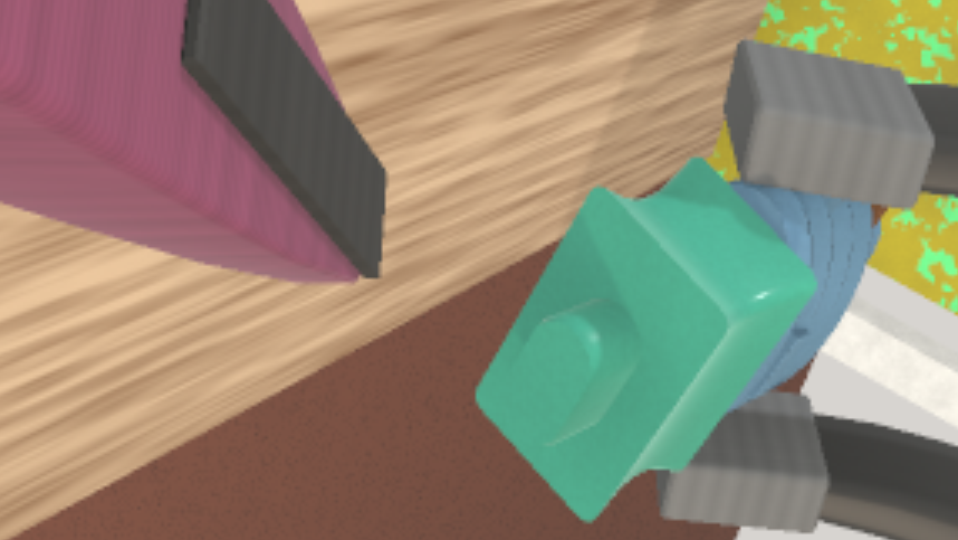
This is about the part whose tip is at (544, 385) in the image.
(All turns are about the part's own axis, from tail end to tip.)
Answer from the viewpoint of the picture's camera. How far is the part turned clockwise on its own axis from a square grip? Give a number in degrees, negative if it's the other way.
19
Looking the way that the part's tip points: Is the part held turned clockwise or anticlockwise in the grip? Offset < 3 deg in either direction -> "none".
Anticlockwise
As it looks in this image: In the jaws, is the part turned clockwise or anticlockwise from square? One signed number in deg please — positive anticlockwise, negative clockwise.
-19
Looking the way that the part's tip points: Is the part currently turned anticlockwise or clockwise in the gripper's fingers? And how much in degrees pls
Anticlockwise, 19 deg
